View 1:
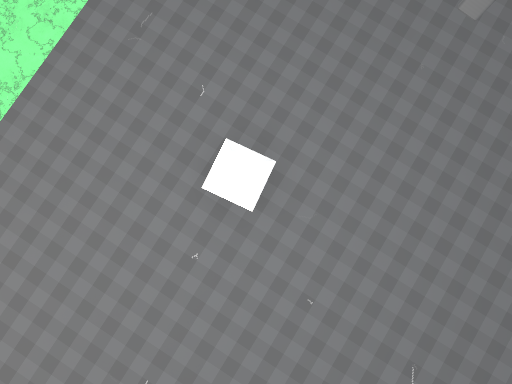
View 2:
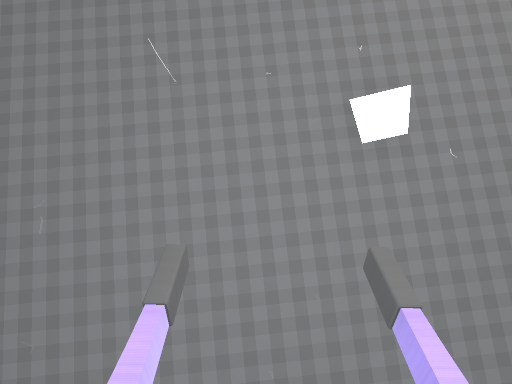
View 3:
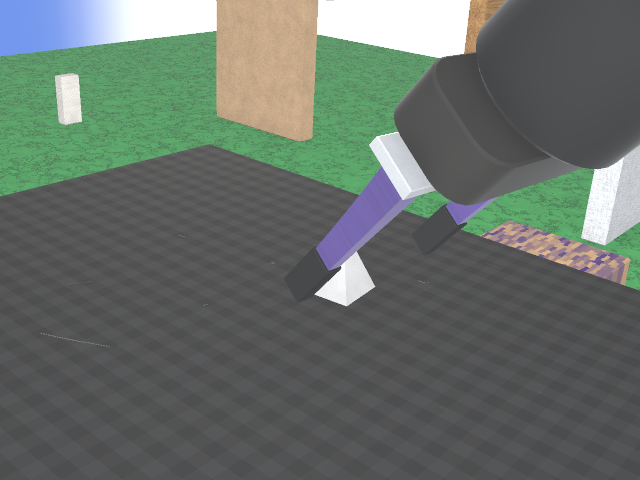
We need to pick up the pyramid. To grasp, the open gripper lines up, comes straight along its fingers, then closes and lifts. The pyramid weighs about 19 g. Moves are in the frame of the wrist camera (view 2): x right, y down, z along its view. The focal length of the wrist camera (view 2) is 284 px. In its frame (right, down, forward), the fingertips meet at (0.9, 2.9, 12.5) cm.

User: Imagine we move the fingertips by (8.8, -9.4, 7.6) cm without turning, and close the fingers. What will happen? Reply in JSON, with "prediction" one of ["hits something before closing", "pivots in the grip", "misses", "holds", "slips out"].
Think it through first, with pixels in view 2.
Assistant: Open fingertips: (338, 98) and (448, 100)
Their height above the table: 2.3 cm
Way in: clear.
The fingers overlap it by 1.6 cm from their tips.
Width at the pads: 2.1 cm
Once gripped, the pads press on it about 25° from head-on.
Weight: about 19 g
Center of mass: (385, 109)
The pads can hold that.
Answer: {"prediction": "holds"}

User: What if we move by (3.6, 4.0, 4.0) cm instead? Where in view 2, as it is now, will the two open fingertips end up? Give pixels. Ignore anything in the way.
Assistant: (266, 308) and (400, 310)

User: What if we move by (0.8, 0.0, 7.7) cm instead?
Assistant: (225, 231) and (334, 233)

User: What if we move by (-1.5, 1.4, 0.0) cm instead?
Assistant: (154, 287) and (331, 289)

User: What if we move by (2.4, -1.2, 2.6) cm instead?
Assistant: (245, 222) and (391, 224)

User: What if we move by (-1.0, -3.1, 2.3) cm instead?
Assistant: (179, 186) and (328, 188)

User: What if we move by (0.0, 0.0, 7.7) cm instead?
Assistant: (214, 231) and (323, 232)

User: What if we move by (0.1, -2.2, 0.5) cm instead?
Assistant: (192, 204) and (362, 207)

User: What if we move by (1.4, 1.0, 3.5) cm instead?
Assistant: (227, 259) and (365, 261)
